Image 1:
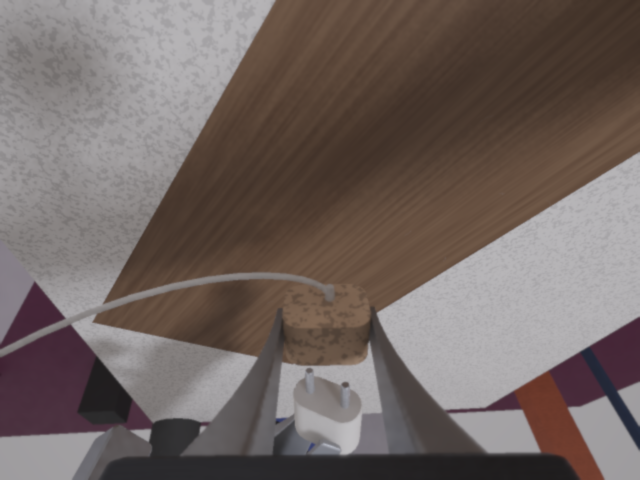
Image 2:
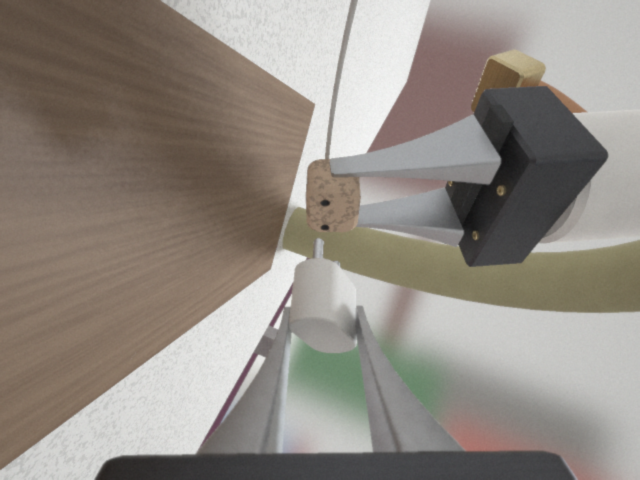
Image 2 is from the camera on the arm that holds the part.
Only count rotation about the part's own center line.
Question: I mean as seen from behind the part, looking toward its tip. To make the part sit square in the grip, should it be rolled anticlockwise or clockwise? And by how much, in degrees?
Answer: Clockwise, 26 degrees
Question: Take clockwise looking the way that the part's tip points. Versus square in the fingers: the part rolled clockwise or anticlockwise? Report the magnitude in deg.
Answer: Anticlockwise, 26 degrees
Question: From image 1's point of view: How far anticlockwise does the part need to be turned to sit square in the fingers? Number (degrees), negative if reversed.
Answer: 26
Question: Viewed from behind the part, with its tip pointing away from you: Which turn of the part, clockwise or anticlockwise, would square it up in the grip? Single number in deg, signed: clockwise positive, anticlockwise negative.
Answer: 26
